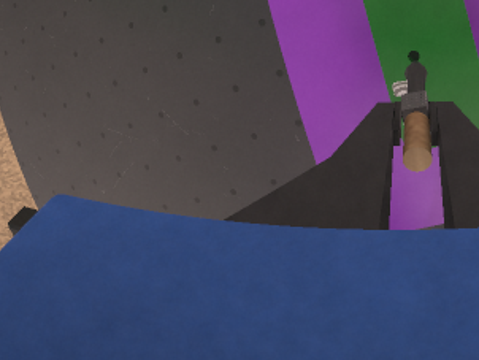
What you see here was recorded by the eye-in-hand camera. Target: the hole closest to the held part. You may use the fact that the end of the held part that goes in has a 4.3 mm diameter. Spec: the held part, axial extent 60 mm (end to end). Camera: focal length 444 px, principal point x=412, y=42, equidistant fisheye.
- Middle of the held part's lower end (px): x=415, y=66
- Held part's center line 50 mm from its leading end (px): x=417, y=137
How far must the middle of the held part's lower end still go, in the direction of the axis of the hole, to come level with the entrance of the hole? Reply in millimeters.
Unclear from nearly end-on: roughly 9 to 27 mm. A look from the side would settle it.
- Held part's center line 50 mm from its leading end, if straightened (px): x=405, y=98
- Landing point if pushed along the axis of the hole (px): x=417, y=60
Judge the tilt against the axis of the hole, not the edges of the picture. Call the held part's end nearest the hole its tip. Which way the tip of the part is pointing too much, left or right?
It points too much to the left.
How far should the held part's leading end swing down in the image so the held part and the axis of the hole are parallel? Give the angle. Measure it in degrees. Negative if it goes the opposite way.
11.6
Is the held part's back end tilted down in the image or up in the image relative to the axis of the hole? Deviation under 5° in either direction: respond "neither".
Down
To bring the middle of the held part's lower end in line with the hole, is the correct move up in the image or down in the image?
Up
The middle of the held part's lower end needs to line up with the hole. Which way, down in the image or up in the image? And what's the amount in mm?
Up, 1.7 mm
